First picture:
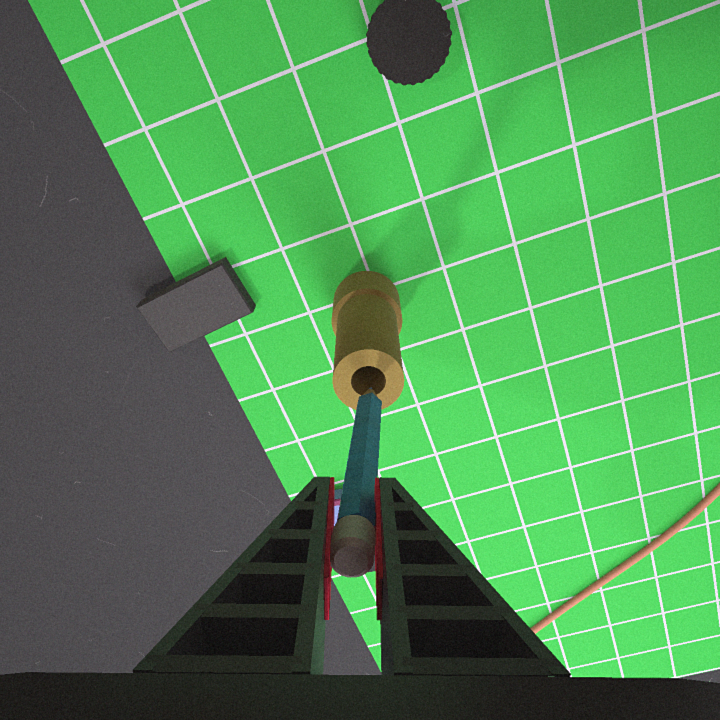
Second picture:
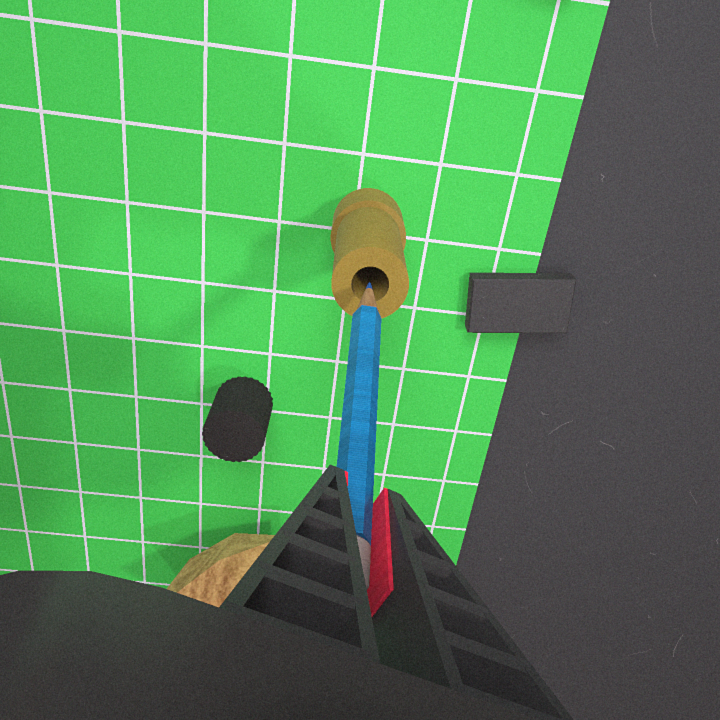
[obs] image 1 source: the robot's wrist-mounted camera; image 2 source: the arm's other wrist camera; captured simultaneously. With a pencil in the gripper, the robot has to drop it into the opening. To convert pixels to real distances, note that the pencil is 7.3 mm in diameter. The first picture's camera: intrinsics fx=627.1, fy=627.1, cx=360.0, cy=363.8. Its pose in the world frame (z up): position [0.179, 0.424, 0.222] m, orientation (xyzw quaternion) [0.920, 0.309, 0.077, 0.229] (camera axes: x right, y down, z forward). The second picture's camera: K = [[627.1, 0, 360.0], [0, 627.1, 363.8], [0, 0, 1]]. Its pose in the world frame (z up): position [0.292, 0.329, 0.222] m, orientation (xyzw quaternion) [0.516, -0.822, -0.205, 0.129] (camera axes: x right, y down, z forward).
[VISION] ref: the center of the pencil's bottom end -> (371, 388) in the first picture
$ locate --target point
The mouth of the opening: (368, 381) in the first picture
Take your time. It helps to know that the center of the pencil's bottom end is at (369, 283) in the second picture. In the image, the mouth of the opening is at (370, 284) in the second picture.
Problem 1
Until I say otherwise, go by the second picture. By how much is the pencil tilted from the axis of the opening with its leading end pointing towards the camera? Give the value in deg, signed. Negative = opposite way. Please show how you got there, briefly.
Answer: If it were straight, the pencil would be seen about 21° from end-on
It's seen about 33° from end-on
Its rear end leans 33 - 21 = 12° farther from the camera, so its leading end points closer to the camera
So: 12
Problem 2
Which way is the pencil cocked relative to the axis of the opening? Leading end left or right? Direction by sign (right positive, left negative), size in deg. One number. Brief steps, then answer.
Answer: Leading end at (369, 283)
50 mm back along its center line: (359, 417)
If it were straight, that would be at (372, 373)
The difference has a component of 15.5 px left
At about 4.94 px/mm, that's 15.5 / 4.94 = 3.1 mm
Its rear end leans asin(3.1 / 50) = 4° that way, so its leading end points right
So: 4
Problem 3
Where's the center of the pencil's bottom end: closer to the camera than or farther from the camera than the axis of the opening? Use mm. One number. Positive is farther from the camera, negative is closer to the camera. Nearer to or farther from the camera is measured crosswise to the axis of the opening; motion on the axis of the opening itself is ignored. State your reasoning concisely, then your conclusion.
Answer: The second picture: leading end at (369, 283), opening at (370, 284)
The first picture: leading end at (371, 388), opening at (368, 381)
Let g be the gap along the axis, d the offset away from the second picture's camera, and s the offset to the right in the second picture
s ≈ -0.2 mm
In the second picture it looks -0.2 mm out along the axis: 0.35 g + 0.94 d = -0.2
In the first picture it looks 2.1 mm out along the axis: 0.49 g - 0.77 d + 0.41 s = 2.1
Solving: g = 2.6 mm, d = -1.2 mm
So: -1.2
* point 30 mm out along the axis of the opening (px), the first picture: (369, 440)
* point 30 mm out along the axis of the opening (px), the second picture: (372, 331)
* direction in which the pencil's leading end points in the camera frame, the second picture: [0.05, -0.65, 0.76]
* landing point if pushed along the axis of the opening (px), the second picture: (369, 280)
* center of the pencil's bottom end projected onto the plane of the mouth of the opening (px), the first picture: (370, 384)
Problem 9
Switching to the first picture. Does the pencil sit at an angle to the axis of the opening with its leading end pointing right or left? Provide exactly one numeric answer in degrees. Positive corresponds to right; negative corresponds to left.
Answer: 3
